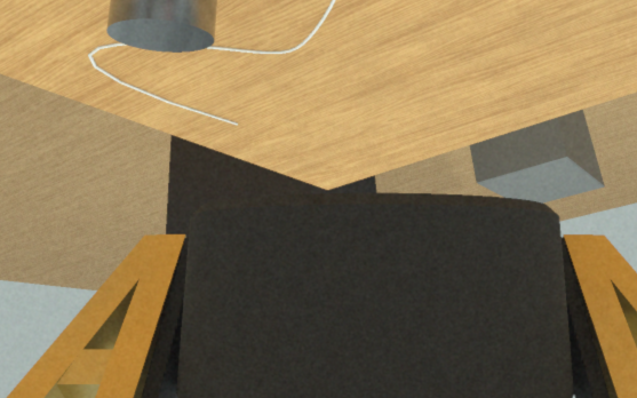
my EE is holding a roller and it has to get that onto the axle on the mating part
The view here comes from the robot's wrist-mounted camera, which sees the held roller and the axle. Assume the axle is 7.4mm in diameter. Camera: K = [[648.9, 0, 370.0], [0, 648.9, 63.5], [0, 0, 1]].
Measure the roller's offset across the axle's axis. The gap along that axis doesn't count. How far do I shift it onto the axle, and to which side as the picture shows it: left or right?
17.3 mm to the left
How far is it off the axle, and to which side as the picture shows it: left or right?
17.3 mm to the right
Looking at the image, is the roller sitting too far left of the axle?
No
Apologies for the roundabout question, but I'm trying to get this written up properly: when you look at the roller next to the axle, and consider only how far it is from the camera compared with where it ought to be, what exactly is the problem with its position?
It's too far from the camera
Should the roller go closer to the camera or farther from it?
Closer
